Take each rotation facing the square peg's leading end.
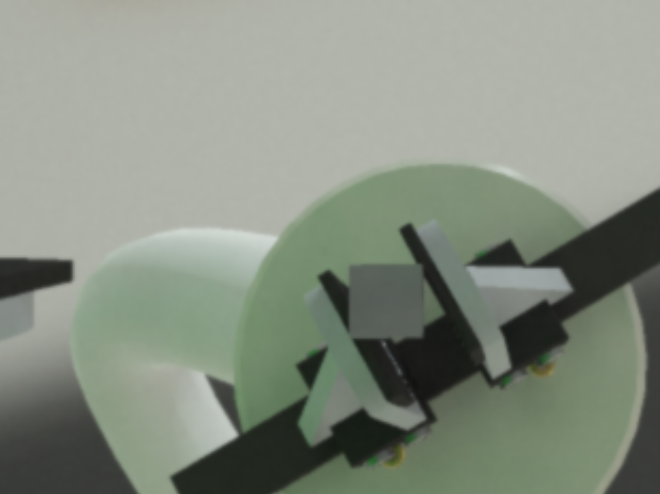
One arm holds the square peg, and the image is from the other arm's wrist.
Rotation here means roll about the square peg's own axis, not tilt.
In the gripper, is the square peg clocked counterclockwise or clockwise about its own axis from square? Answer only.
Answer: clockwise

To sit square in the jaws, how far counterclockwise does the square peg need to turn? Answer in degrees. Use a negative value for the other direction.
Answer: 29
